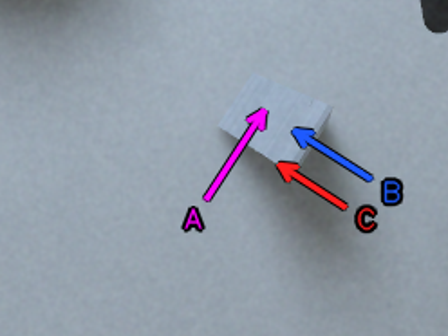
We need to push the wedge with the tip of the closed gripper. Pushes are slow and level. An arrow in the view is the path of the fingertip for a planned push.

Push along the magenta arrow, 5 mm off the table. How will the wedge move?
It slides, and turns clockwise by about 55° (seen from above).
